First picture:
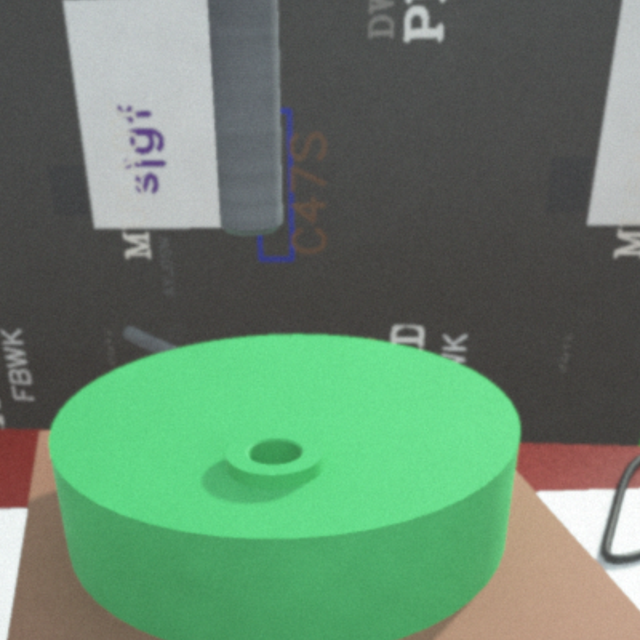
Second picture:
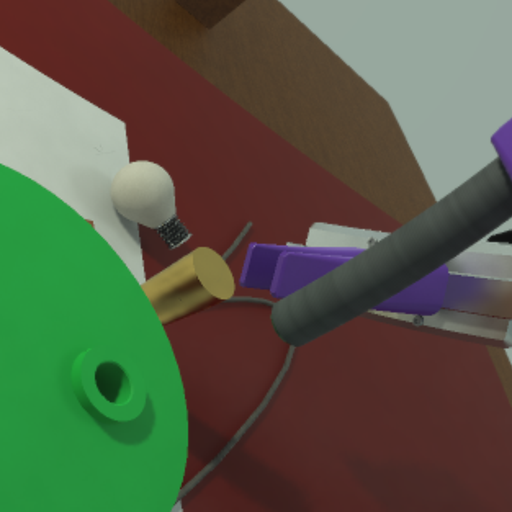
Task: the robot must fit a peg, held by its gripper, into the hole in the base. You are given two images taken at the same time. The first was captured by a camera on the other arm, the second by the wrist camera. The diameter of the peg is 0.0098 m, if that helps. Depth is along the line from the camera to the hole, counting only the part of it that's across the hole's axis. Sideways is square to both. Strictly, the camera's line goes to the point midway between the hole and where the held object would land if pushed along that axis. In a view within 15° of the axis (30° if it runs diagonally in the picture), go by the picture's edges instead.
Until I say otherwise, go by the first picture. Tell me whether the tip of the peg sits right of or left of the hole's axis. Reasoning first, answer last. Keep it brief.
Leading end at (251, 230), hole at (274, 451)
Gap along the axis ≈ 40.9 mm
Pushed straight in, it lands at (261, 459)
Its miss has a component of 13.4 px left
Scale that way ≈ 5.41 px/mm
Offset = 13.4 / 5.41 = 2.5 mm
Answer: Left
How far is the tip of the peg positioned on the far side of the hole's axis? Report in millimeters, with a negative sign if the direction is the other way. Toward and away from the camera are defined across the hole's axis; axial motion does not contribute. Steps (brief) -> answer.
The first picture: leading end at (251, 230), hole at (274, 451)
The second picture: leading end at (284, 326), hole at (114, 382)
Let g be the gap along the axis, d the offset away from the first picture's camera, and s the offset to the right in the first picture
s ≈ -2.5 mm
In the first picture it looks 34.9 mm out along the axis: 0.89 g + 0.46 d = 34.9
In the second picture it looks 31.4 mm out along the axis: 0.74 g - 0.61 d + 0.29 s = 31.4
Solving: g = 40.8 mm, d = -3.1 mm
Answer: -3.1
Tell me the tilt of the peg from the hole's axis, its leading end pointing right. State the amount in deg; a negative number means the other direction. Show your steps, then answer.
Leading end at (251, 230)
20 mm back along its center line: (245, 88)
If it were straight, that would be at (245, 88)
The difference has a component of 0.7 px right
At about 6.87 px/mm, that's 0.7 / 6.87 = 0.1 mm
Its back end leans asin(0.1 / 20) = 0° that way
Answer: 0
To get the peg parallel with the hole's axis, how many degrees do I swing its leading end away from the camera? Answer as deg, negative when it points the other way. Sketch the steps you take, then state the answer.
If it were straight, the peg would be seen about 77° from end-on
It's seen about 78° from end-on
Its back end leans 78 - 77 = 1° away from the camera, so its leading end points towards the camera
Answer: 1
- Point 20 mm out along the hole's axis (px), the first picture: (271, 348)
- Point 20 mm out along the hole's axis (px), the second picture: (185, 353)
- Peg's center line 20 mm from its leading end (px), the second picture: (376, 274)
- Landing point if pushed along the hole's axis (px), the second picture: (127, 394)
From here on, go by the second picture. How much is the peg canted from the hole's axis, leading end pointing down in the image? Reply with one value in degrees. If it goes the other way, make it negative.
0
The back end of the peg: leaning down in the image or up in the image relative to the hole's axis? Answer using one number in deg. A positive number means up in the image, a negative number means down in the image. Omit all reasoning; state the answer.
0
